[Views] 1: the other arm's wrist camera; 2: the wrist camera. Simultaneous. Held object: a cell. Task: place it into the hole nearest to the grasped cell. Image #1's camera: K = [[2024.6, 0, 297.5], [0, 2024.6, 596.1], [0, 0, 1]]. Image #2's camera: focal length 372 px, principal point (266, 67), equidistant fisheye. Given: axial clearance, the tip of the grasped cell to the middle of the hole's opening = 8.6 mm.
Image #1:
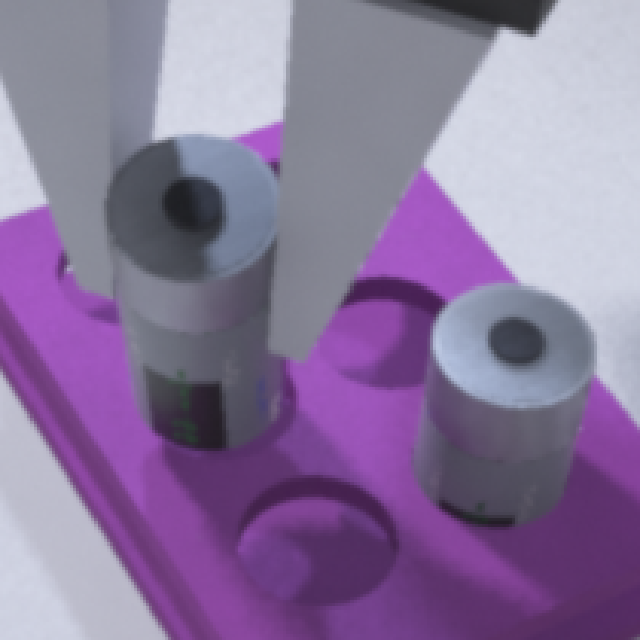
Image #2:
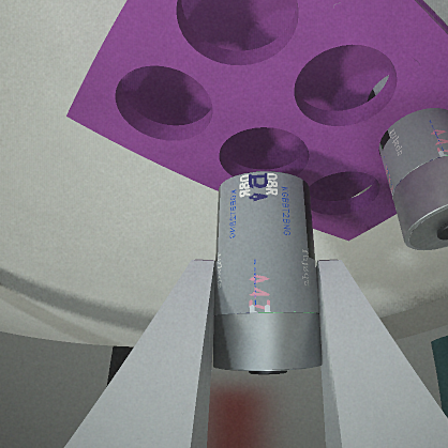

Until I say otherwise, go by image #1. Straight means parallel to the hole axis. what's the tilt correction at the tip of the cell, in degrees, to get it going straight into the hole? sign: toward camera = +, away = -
+10°

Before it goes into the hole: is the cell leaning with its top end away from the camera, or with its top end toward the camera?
toward

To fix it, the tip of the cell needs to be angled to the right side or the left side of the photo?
It needs to be angled to the left side.

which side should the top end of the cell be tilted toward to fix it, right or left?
right

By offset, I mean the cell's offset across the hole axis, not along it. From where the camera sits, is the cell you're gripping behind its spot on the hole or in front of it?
In front

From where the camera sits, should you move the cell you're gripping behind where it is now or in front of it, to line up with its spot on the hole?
Behind

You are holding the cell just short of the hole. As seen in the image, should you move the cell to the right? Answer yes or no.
Yes

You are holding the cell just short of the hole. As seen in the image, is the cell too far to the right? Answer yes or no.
No
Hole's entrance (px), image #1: (220, 399)
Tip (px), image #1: (210, 383)
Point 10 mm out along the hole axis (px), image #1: (221, 360)
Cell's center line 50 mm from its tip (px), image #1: (193, 205)
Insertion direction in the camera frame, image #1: [-0.05, 0.56, 0.82]
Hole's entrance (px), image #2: (264, 158)
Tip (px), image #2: (263, 190)
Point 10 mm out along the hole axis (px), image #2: (264, 186)
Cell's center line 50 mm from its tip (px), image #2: (267, 368)
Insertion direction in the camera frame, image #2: [-0.01, -0.59, 0.81]
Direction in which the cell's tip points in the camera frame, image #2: [-0.02, -0.73, 0.69]
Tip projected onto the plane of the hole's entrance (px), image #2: (263, 167)
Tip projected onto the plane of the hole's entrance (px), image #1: (209, 416)

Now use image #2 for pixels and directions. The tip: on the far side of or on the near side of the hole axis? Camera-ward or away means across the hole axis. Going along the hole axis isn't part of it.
Far side

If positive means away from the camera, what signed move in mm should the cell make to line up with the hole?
-4.4 mm
